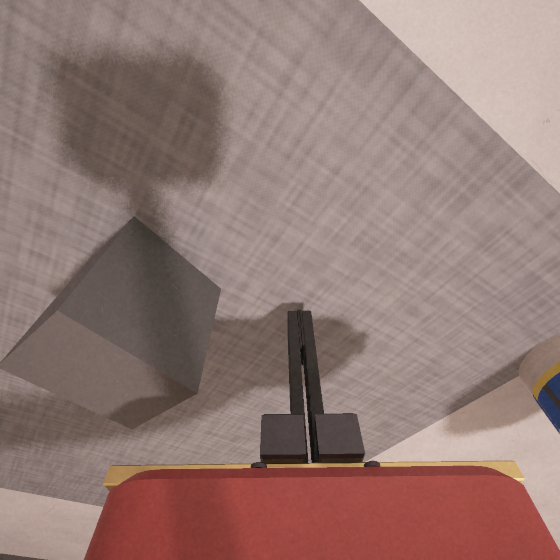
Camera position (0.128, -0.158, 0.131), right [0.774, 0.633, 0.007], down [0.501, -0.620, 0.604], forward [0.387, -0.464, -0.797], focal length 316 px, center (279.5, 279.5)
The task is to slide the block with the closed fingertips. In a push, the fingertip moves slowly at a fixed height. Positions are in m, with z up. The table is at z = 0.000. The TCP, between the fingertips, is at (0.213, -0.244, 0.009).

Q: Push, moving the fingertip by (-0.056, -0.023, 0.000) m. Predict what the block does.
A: It slides along with almost no turn.

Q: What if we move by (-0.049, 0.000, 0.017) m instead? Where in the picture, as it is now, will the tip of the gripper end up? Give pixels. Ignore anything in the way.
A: (217, 297)

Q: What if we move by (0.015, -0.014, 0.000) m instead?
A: (302, 345)

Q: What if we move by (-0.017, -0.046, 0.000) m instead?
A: (225, 351)

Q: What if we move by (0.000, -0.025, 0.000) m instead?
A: (270, 344)

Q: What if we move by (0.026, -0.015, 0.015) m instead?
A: (317, 375)

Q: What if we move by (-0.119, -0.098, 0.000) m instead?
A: (11, 322)
